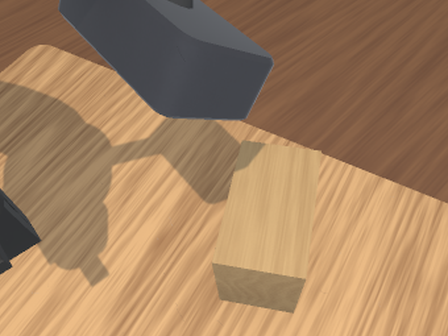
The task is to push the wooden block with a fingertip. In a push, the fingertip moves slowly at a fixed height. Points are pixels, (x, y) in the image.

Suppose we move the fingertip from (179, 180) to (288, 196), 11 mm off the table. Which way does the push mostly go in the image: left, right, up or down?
right

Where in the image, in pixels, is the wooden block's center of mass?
(268, 228)

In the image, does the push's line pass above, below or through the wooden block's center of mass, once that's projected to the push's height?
Above it

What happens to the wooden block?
It slides, and turns clockwise by about 50° (seen from above).
